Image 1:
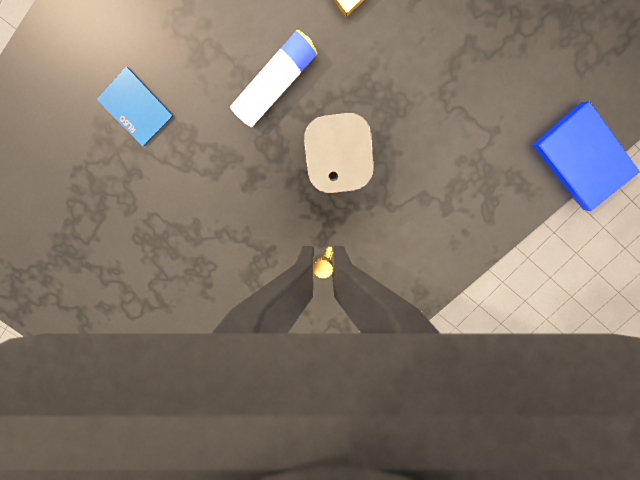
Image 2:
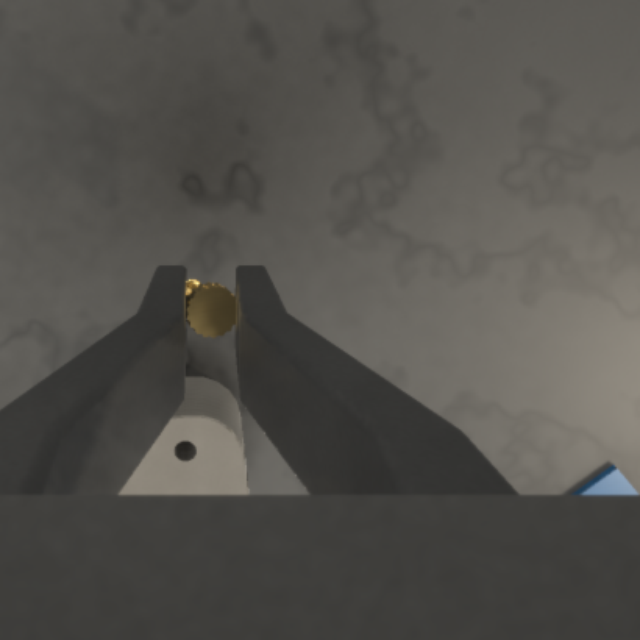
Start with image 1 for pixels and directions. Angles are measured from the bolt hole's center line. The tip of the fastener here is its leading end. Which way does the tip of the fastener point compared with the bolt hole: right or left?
Right
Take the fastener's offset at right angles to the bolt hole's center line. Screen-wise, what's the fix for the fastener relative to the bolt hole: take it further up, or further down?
Take it further up on the screen.
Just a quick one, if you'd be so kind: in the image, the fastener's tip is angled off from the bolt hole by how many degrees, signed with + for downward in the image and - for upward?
-6.8°
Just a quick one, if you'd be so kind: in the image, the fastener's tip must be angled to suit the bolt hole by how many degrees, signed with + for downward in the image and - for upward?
+6.8°
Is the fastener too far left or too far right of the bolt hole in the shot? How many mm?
Left, 2 mm
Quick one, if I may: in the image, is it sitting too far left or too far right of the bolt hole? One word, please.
left
